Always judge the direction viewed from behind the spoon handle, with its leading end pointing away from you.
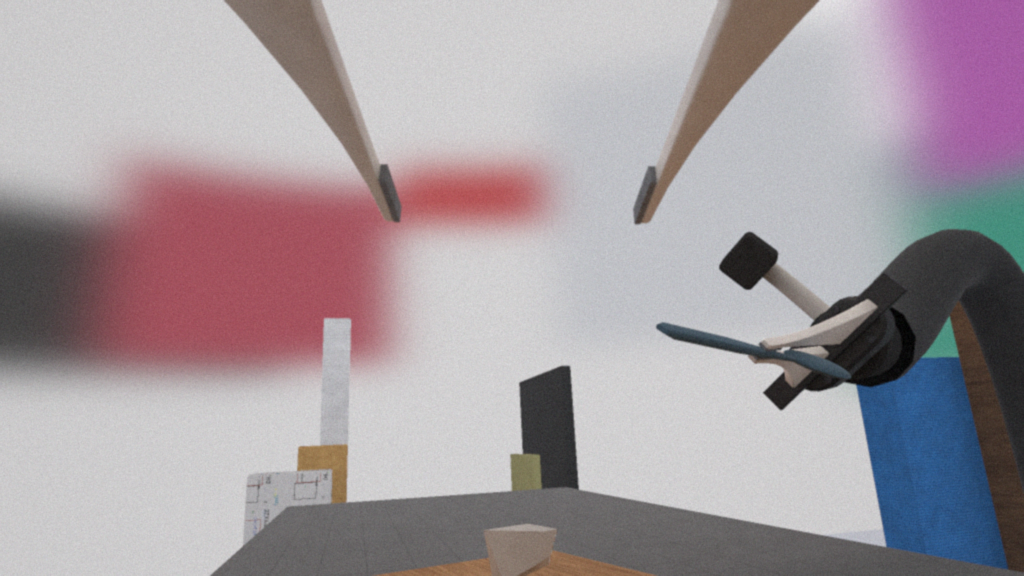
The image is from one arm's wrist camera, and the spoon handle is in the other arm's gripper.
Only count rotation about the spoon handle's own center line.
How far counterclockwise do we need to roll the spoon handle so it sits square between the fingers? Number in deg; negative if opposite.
17.3
